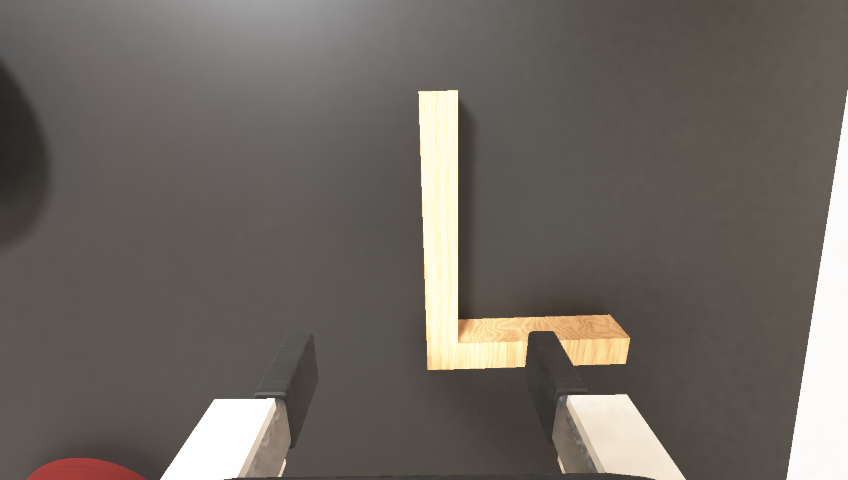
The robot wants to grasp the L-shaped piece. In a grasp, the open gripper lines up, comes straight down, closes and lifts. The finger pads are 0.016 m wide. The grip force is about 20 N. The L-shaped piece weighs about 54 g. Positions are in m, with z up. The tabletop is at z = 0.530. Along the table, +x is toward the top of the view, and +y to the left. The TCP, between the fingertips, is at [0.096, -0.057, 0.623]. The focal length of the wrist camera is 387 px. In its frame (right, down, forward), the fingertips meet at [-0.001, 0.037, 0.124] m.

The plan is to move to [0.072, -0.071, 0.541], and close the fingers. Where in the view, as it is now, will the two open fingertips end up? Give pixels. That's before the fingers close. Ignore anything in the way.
[383, 299] and [507, 298]

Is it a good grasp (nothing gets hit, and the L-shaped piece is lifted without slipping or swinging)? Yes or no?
Yes

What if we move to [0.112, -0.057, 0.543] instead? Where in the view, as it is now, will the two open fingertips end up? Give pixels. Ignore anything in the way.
[353, 230] and [487, 229]

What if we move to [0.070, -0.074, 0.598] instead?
[378, 373] and [544, 371]

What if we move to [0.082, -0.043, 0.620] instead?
[280, 389] and [479, 386]

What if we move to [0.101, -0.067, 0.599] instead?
[358, 307] and [537, 305]
